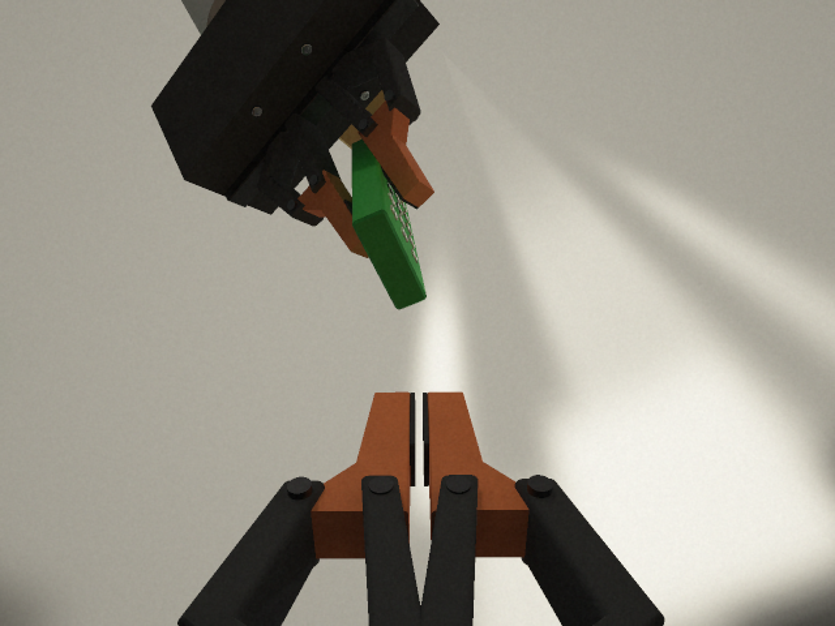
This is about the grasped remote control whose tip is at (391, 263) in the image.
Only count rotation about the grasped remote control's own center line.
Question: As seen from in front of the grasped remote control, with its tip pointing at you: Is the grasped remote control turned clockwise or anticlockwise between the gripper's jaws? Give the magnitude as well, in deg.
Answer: Clockwise, 22.9°
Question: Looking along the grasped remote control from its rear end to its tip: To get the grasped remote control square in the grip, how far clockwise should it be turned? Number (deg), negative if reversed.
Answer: 22.9
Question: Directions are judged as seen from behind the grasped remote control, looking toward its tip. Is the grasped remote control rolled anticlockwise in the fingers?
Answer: Yes
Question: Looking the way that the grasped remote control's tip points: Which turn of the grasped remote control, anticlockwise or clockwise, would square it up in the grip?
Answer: Clockwise
